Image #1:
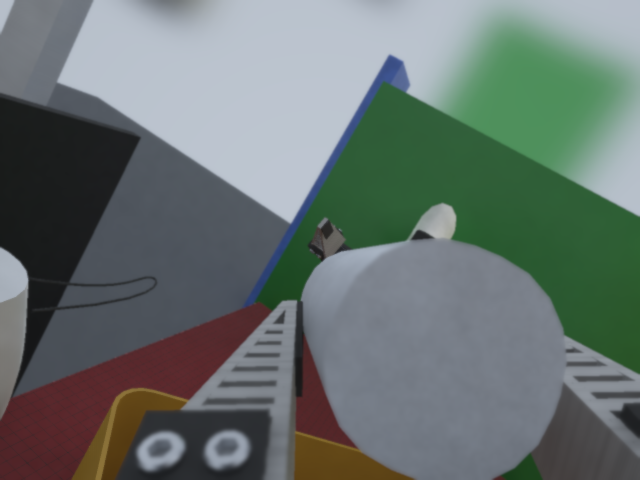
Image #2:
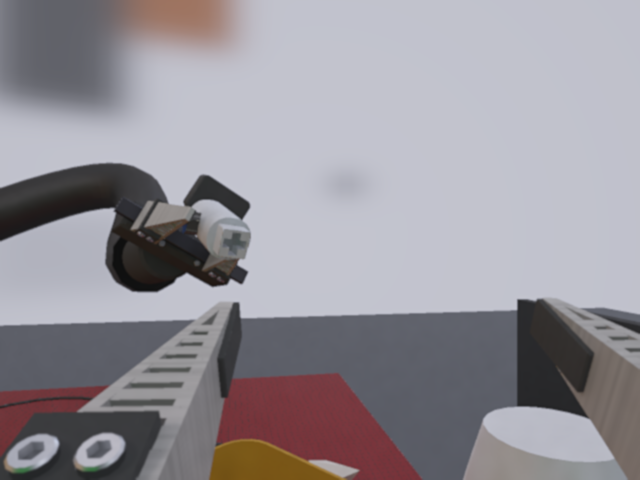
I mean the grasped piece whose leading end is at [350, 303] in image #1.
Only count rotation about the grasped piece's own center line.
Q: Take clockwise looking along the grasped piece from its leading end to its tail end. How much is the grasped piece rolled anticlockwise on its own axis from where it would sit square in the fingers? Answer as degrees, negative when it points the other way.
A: 23
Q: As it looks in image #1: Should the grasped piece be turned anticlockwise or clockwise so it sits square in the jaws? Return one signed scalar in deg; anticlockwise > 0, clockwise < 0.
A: 23
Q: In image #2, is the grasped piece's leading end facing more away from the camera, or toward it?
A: Toward
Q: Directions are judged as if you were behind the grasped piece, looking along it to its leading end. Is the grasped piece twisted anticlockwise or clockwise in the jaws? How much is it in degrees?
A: Clockwise, 23 degrees
